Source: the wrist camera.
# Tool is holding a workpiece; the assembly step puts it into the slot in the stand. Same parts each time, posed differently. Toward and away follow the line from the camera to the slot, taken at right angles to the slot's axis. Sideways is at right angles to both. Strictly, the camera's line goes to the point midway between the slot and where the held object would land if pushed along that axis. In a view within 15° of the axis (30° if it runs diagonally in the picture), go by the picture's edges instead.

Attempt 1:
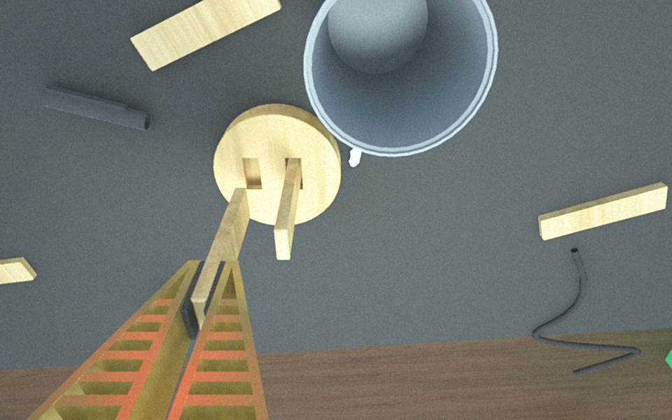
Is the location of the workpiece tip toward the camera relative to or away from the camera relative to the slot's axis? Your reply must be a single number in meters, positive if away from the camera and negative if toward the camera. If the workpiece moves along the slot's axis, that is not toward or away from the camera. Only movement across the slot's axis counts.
0.000
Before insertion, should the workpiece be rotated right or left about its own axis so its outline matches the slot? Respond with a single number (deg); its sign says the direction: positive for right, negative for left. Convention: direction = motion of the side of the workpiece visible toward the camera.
0
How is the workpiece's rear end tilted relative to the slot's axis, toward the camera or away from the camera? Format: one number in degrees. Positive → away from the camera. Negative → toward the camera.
0
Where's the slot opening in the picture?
(252, 174)
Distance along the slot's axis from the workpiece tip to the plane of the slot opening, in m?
0.029 m

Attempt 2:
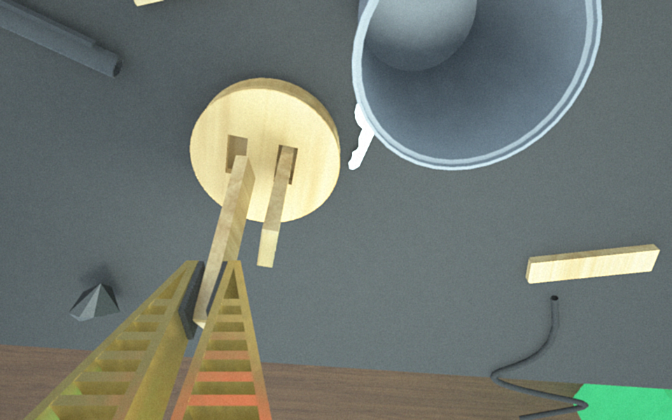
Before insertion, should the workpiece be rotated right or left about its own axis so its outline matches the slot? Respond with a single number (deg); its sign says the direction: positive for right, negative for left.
12
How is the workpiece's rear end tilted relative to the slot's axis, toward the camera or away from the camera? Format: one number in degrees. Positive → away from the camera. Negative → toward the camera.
25
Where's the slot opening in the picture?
(236, 156)
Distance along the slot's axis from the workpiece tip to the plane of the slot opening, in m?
0.007 m

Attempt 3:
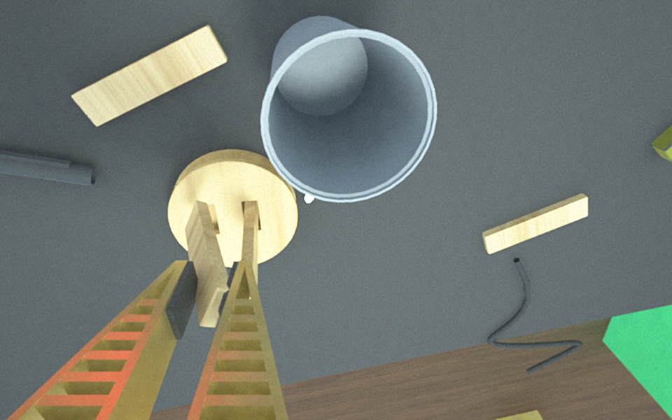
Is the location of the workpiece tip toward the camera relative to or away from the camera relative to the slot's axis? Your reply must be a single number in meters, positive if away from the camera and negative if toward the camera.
-0.013
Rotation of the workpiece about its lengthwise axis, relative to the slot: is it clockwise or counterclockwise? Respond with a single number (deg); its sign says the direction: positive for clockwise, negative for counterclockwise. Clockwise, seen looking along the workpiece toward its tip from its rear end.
30
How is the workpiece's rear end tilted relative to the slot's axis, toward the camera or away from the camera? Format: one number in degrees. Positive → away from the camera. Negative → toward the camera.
-8
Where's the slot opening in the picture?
(209, 220)
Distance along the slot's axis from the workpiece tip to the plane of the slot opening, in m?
0.018 m
